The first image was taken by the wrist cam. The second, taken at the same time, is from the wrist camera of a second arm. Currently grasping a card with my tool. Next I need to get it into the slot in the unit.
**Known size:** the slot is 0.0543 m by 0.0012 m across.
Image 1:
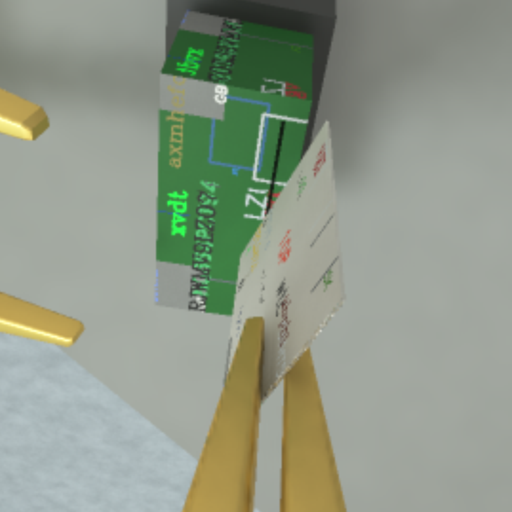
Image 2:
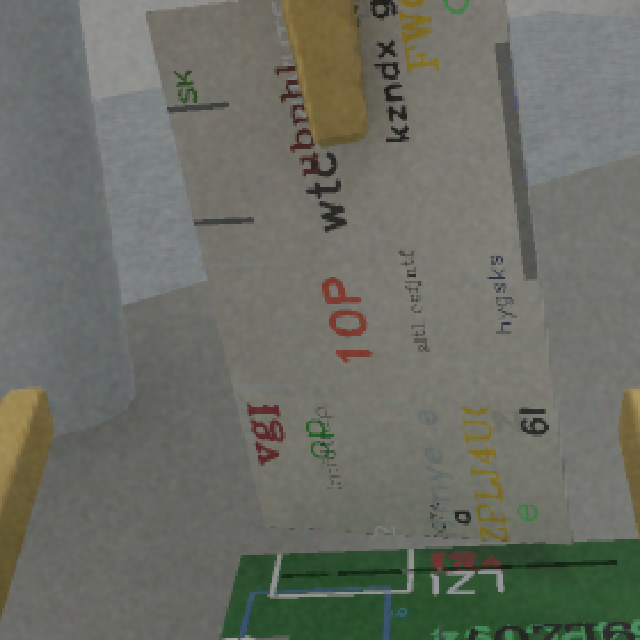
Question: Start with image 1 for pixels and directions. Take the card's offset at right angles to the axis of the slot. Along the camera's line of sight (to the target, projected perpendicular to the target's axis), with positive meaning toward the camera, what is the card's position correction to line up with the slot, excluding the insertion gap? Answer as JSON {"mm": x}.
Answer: {"mm": -5.4}

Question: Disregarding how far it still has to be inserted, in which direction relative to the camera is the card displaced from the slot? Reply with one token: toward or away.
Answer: toward

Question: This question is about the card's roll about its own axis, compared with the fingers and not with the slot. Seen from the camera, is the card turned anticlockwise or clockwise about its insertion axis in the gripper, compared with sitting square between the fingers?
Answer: Clockwise

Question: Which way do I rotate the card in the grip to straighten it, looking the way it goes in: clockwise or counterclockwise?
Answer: counterclockwise

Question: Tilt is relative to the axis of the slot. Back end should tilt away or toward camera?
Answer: away

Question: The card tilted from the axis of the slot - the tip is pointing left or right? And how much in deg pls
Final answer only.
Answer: left, 1°

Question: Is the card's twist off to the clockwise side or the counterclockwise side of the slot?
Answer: clockwise

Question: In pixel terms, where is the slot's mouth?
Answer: (270, 198)

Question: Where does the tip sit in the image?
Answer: (281, 193)

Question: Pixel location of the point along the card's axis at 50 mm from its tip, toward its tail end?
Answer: (276, 287)

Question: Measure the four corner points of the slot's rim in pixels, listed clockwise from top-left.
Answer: (280, 124), (284, 124), (261, 260), (257, 259)

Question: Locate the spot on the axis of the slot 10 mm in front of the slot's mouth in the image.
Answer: (268, 216)

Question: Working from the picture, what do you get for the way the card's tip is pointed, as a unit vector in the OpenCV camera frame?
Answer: [0.00, -0.64, 0.77]

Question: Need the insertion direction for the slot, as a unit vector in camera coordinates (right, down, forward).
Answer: [0.02, -0.71, 0.71]

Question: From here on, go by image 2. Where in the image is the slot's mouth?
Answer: (448, 569)

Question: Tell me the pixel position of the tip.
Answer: (411, 535)

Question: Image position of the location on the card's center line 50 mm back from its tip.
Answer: (358, 242)

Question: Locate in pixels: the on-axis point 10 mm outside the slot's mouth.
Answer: (445, 515)

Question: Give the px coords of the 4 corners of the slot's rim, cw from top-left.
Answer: (288, 573), (609, 560), (610, 564), (287, 577)

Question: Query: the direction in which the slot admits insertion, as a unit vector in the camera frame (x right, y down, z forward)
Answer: [0.07, 0.91, 0.41]

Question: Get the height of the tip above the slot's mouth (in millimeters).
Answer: 4.9 mm

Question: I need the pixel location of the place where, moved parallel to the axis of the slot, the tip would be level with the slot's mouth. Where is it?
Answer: (413, 560)

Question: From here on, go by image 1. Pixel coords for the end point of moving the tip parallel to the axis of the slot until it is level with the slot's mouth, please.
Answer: (282, 185)

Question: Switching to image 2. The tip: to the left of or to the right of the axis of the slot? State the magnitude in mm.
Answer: left, 5.6 mm

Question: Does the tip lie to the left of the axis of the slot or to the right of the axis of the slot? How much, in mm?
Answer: left, 5.6 mm

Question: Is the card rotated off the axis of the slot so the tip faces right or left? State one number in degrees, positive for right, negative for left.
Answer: 6

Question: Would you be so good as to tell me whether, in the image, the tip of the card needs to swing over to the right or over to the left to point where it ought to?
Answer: It needs to swing 6° over to the left.
